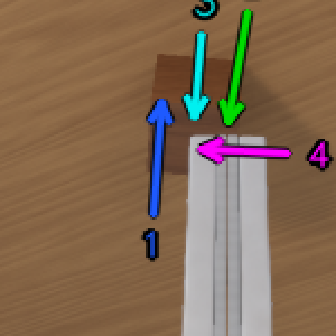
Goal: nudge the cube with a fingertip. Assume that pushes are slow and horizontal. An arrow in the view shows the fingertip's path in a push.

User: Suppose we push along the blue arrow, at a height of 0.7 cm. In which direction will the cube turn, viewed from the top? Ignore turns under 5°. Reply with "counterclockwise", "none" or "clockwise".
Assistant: clockwise
